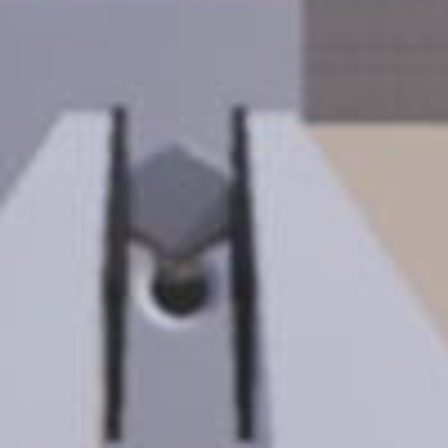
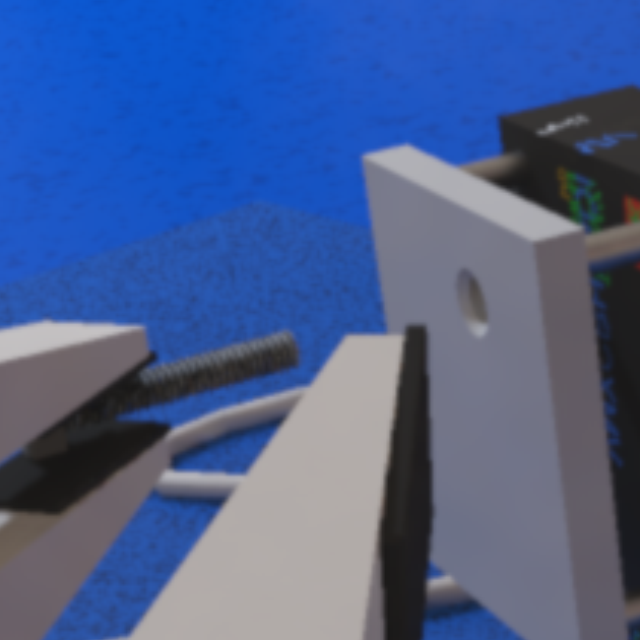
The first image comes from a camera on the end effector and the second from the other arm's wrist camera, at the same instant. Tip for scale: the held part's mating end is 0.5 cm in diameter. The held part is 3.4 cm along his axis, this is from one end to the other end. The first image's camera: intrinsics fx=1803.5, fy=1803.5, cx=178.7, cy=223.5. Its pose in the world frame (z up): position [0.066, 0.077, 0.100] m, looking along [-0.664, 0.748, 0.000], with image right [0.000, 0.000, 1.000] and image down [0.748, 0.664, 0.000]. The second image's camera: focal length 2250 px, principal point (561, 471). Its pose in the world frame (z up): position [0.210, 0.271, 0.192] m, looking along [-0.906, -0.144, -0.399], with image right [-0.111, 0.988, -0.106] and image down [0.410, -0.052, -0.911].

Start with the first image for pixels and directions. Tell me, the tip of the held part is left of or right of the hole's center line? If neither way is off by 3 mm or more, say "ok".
ok
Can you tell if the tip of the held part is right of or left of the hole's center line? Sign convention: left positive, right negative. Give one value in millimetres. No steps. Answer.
0
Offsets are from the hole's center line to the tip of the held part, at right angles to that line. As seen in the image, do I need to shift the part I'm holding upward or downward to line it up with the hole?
downward
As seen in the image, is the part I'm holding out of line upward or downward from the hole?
upward
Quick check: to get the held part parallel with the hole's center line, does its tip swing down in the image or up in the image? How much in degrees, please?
0.3° down
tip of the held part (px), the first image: (179, 253)
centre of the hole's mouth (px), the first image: (179, 287)
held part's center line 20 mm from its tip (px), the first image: (179, 225)
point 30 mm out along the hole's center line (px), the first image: (179, 253)
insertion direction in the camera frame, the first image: [0.00, 0.13, 0.99]
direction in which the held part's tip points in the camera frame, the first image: [0.00, 0.13, 0.99]
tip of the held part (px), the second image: (292, 349)
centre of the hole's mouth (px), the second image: (471, 302)
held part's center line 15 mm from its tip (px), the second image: (175, 381)
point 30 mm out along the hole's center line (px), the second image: (248, 363)
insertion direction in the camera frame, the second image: [0.88, -0.27, 0.39]
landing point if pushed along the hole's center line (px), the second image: (469, 301)
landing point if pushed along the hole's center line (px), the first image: (179, 280)
